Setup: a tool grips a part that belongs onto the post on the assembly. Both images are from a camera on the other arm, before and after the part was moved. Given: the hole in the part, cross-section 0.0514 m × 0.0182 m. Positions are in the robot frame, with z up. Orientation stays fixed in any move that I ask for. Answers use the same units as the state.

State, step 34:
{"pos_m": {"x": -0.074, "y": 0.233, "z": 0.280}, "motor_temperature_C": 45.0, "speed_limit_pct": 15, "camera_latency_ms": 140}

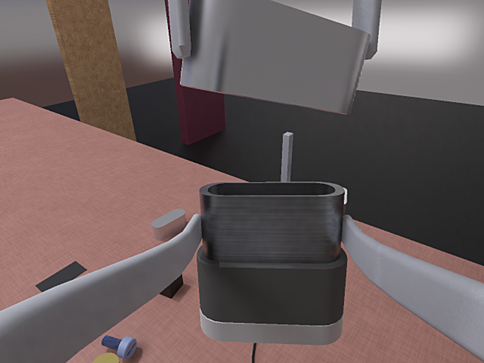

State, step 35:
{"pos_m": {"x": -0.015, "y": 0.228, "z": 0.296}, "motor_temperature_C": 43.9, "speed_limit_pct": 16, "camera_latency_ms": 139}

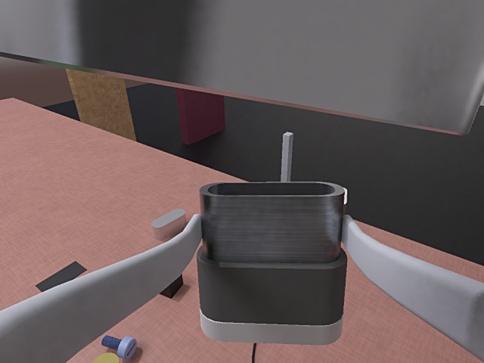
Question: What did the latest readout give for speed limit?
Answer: 16%

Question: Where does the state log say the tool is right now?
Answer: {"x": -0.015, "y": 0.228, "z": 0.296}
